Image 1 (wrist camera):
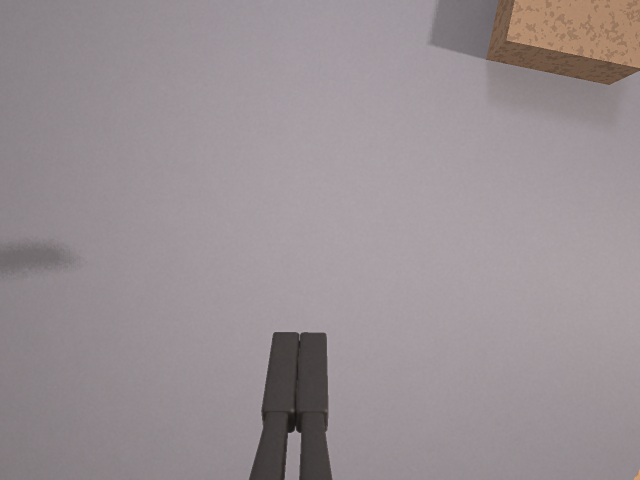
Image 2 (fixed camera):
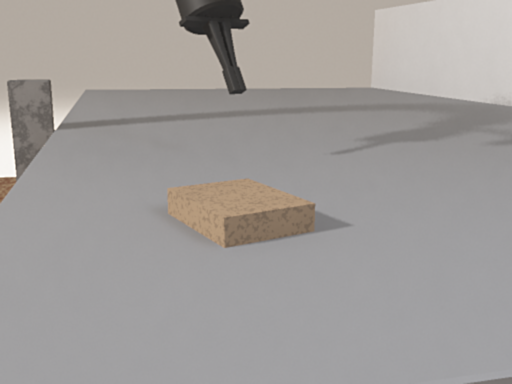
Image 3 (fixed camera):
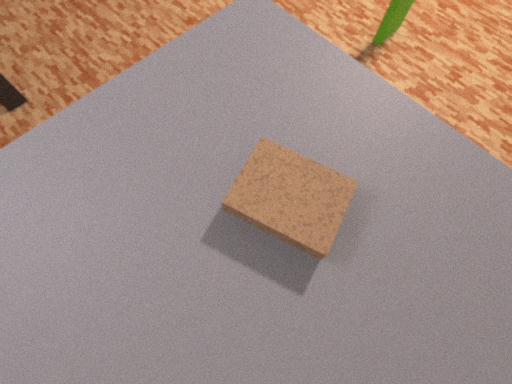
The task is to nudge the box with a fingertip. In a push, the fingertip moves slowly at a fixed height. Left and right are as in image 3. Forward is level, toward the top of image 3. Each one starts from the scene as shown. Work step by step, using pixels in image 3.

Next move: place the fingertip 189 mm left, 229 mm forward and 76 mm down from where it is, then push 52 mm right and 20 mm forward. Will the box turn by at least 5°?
Center of mass: (289, 196)
Path: (218, 159) to (273, 142)
Looking along the push, its line passes 58 mm left of the center of mass.
Pushing on the left turns it clockwise.
Answer: Yes.

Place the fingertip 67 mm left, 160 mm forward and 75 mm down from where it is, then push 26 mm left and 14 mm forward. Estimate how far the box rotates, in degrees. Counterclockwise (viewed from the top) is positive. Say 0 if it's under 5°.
Center of mass: (289, 196)
Path: (356, 231) to (325, 216)
Looking along the push, its line passes 1 mm left of the center of mass.
That leaves almost no lever to turn it.
Answer: 0

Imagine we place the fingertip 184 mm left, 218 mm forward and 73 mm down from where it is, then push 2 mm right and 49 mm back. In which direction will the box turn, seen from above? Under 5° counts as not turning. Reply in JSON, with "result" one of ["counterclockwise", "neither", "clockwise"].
Center of mass: (289, 196)
Path: (223, 168) to (222, 220)
Looking along the push, its line passes 59 mm right of the center of mass.
Pushing on the right turns it counterclockwise.
Answer: {"result": "counterclockwise"}

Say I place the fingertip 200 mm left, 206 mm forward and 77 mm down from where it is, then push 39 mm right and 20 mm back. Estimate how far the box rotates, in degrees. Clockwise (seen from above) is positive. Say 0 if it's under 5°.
Center of mass: (289, 196)
Path: (206, 181) to (248, 203)
Looking along the push, its line passes 22 mm right of the center of mass.
Pushing on the right turns it counterclockwise.
Answer: -15

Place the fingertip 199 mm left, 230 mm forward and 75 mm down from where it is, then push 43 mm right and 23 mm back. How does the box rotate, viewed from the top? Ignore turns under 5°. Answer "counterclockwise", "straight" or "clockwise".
Center of mass: (289, 196)
Path: (208, 157) to (254, 180)
The line of the push goes through the center of mass.
That leaves almost no lever to turn it.
Answer: straight
